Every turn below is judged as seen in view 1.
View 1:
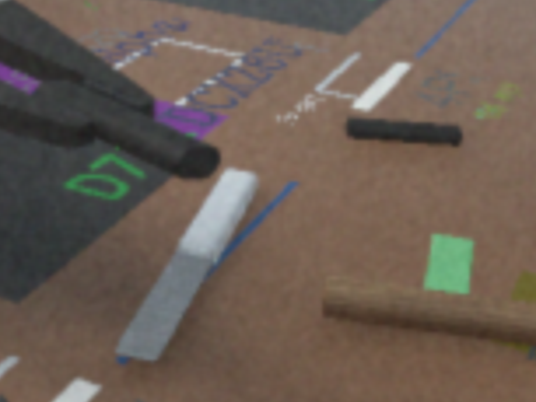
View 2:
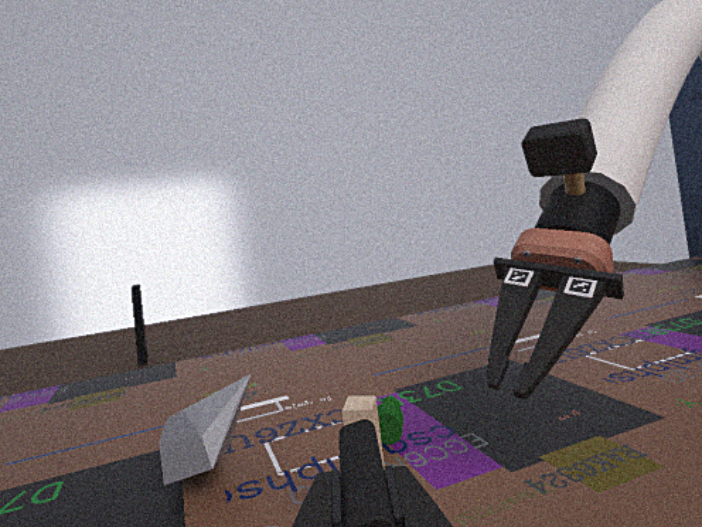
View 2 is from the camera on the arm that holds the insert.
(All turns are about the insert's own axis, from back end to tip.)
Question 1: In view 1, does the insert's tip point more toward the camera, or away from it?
Toward
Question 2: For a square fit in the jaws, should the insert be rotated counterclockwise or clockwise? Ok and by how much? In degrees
Counterclockwise, 14 deg
